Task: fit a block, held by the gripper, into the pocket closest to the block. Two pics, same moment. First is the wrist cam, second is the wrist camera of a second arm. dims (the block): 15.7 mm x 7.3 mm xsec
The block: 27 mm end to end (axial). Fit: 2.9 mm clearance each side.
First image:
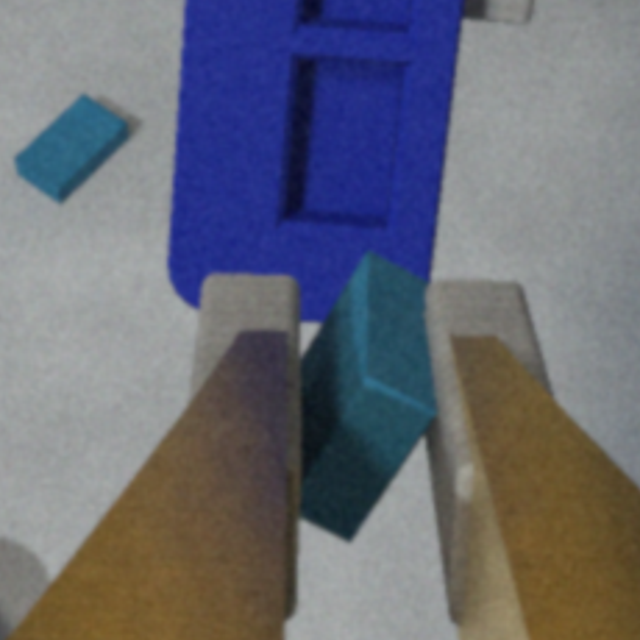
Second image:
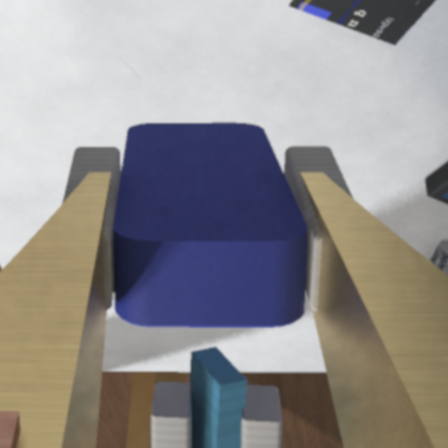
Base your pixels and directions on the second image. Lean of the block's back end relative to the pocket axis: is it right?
no
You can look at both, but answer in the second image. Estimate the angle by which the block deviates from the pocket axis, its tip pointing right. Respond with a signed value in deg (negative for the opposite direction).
2
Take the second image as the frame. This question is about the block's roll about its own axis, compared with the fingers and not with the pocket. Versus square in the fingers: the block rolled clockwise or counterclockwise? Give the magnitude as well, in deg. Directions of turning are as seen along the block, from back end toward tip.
28° clockwise
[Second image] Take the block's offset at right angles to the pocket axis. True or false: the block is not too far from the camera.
False
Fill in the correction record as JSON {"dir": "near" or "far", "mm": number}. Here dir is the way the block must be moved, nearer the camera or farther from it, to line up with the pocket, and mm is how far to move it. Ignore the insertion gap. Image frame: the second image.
{"dir": "near", "mm": 5}
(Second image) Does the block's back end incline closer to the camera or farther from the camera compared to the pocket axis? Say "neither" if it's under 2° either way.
neither
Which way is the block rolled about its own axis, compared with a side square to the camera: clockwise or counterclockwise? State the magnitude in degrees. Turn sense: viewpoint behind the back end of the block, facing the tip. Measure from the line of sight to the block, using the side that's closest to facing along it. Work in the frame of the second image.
29° clockwise
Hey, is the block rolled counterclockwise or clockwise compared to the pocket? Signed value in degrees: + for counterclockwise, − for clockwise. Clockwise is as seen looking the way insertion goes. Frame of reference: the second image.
-24
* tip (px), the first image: (361, 325)
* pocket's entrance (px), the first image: (343, 147)
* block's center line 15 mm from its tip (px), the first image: (359, 395)
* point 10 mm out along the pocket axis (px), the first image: (345, 176)
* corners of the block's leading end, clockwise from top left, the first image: (368, 248), (430, 281), (354, 398), (293, 367)
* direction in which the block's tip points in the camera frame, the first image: [0.07, -0.35, 0.93]
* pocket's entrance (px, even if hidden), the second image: (215, 216)
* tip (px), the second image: (218, 364)
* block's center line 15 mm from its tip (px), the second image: (215, 417)
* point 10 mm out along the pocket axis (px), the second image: (215, 257)
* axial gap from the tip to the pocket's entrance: 40 mm
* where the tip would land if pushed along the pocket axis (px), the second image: (220, 209)
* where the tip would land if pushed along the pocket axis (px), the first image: (350, 184)
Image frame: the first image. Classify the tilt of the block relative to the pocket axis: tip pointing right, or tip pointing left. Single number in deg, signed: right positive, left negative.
2
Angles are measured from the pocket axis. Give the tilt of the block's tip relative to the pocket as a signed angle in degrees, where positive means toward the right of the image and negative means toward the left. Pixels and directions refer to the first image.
+2°
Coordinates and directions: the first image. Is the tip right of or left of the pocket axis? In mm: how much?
0 mm
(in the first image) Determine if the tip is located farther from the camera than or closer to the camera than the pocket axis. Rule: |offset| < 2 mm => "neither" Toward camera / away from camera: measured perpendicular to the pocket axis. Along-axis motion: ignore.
farther
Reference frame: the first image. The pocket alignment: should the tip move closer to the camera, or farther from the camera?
closer
